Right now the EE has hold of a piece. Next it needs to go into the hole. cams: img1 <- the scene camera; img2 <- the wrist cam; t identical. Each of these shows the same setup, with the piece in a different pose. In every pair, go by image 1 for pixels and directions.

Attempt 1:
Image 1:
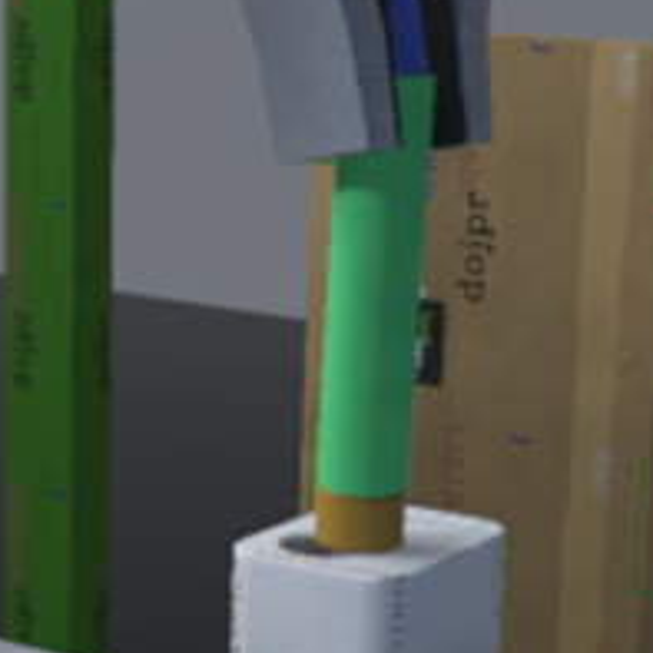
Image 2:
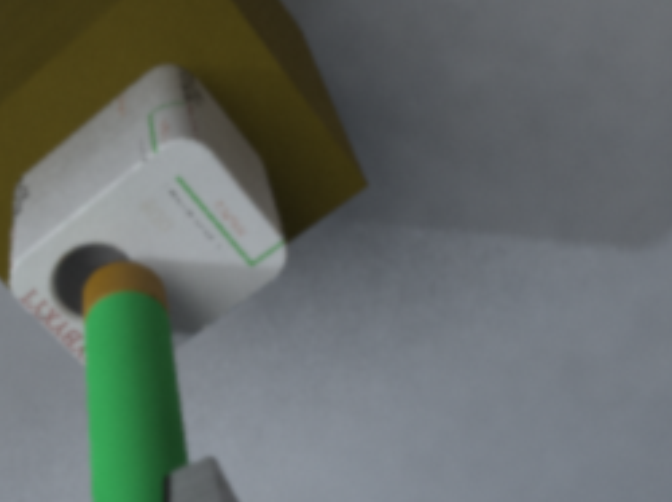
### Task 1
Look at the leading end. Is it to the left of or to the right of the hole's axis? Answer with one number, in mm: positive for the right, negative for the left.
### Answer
+6
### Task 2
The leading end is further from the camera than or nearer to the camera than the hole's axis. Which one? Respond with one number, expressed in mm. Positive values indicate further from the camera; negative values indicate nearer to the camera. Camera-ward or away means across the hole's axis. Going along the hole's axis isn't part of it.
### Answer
0
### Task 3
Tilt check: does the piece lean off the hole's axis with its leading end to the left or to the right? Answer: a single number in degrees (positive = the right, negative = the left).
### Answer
-1
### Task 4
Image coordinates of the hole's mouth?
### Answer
(327, 544)

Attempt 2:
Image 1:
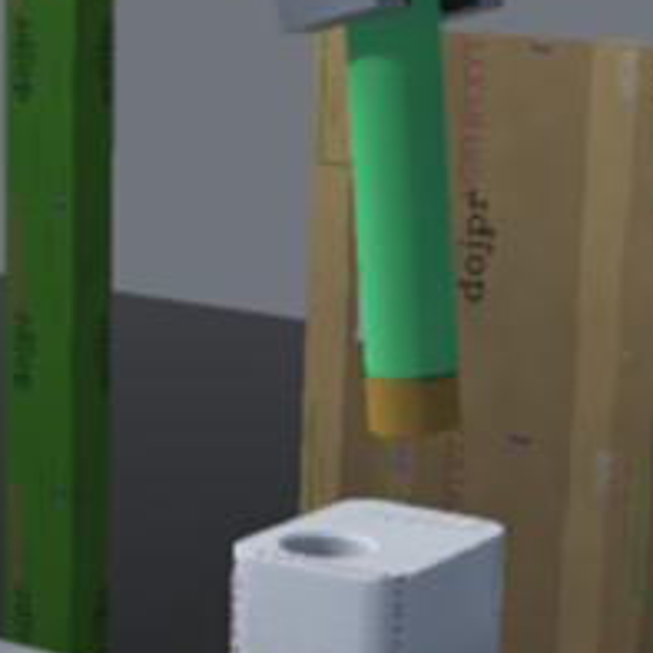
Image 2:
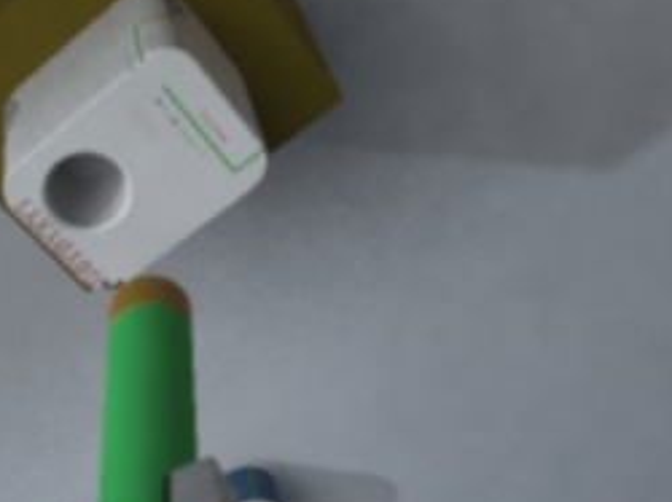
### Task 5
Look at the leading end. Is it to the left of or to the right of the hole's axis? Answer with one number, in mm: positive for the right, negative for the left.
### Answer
+16
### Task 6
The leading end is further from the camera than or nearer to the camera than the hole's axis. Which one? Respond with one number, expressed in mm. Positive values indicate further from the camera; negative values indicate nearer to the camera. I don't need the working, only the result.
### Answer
-9
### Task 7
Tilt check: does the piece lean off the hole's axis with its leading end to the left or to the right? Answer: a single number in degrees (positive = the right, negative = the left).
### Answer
+6
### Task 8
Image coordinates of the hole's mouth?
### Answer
(327, 544)

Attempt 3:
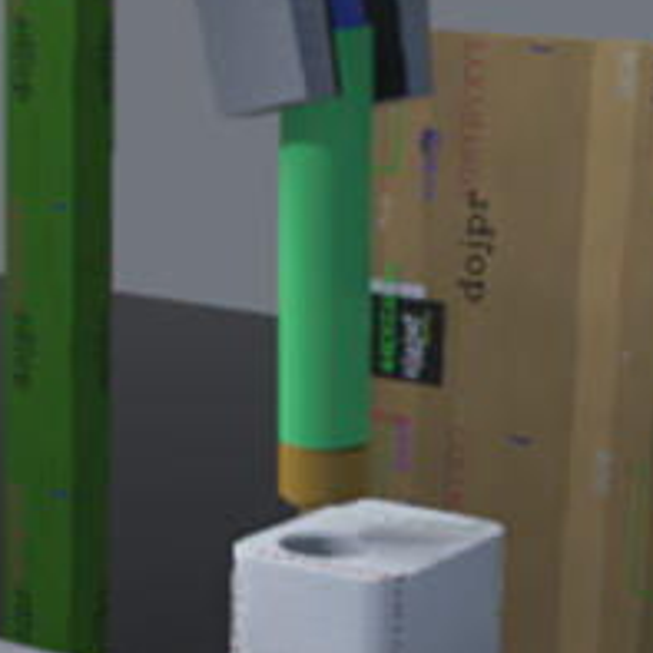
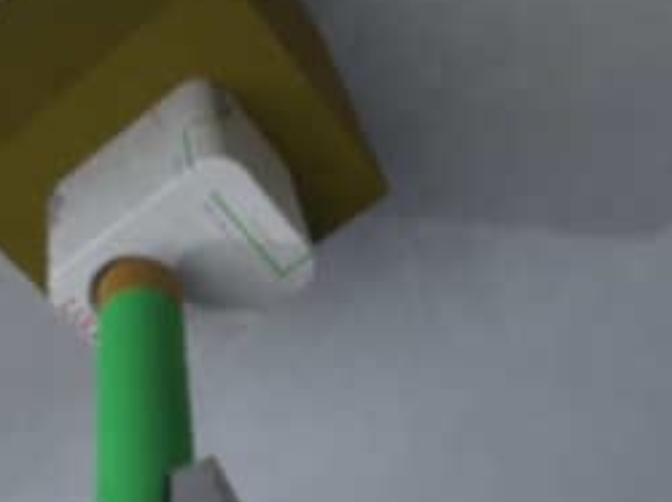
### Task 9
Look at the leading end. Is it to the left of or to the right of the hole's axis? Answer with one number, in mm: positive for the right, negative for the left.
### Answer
-1
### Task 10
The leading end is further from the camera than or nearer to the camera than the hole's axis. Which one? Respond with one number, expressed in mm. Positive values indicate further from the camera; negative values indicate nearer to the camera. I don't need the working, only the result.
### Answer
+6
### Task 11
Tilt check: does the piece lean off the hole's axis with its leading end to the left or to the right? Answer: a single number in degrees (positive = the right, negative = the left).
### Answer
+2
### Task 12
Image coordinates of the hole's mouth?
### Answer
(327, 544)
